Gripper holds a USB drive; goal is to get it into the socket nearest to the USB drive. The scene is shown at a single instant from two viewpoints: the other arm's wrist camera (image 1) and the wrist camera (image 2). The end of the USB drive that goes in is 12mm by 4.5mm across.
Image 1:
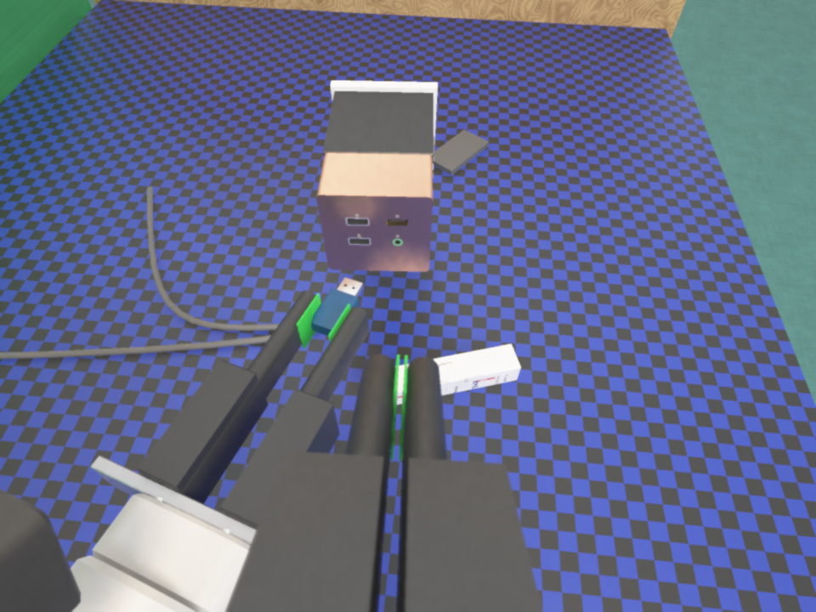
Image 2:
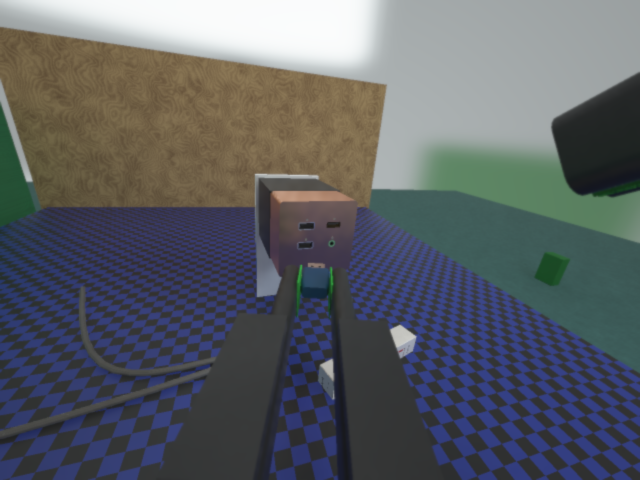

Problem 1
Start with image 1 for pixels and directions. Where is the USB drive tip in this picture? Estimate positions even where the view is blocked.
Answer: (354, 282)
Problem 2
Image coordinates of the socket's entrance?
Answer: (359, 241)
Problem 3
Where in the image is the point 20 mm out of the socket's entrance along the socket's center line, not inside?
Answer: (356, 265)
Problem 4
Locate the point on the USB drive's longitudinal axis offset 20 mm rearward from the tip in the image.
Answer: (338, 306)
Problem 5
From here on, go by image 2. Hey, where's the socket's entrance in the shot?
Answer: (305, 245)
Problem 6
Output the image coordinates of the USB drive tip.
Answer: (316, 265)
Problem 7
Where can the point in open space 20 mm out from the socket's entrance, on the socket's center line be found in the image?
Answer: (313, 255)
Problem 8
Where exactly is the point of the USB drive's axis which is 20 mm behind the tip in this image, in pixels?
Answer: (315, 278)
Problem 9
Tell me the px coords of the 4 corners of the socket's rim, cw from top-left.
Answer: (298, 243), (312, 242), (312, 247), (298, 248)
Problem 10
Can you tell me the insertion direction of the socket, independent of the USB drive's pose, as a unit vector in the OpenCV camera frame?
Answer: [-0.35, -0.37, 0.86]
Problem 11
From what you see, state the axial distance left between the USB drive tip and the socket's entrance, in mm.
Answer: 30.3
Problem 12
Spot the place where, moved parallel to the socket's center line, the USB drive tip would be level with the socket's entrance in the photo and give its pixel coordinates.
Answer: (304, 249)
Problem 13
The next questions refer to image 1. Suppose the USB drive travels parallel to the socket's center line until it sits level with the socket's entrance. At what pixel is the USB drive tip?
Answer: (358, 245)
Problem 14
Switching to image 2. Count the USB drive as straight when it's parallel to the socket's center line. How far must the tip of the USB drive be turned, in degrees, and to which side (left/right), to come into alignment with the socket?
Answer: 21 degrees, left
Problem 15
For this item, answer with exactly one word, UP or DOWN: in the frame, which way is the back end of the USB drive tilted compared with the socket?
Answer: UP
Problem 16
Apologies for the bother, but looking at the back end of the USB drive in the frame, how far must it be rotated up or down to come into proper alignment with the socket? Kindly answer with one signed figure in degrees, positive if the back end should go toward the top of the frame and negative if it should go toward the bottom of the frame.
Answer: -4°
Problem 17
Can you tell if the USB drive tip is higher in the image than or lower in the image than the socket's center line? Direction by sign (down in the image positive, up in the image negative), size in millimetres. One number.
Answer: 3.8
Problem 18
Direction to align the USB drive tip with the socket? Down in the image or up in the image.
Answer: up
